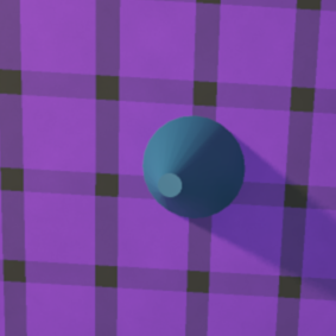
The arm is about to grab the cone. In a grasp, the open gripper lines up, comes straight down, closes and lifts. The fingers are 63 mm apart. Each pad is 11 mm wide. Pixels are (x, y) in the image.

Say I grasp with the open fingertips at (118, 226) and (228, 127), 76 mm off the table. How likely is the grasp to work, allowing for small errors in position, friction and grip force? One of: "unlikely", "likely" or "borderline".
borderline
